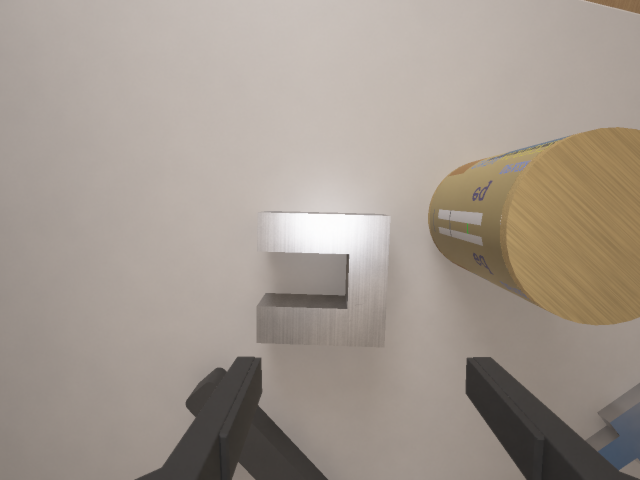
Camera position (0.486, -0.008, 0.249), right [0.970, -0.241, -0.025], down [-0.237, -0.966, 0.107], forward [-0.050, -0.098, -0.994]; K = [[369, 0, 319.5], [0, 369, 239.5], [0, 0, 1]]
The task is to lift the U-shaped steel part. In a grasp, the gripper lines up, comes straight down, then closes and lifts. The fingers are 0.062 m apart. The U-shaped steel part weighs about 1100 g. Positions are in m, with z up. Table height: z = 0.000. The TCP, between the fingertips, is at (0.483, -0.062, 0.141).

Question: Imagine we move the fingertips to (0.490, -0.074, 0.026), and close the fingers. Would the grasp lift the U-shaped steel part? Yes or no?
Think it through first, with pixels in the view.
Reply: Open fingertips: (310, 302) and (410, 302)
Their height above the table: 0.026 m
Way in: a finger hits the U-shaped steel part at (309, 307).
Answer: No
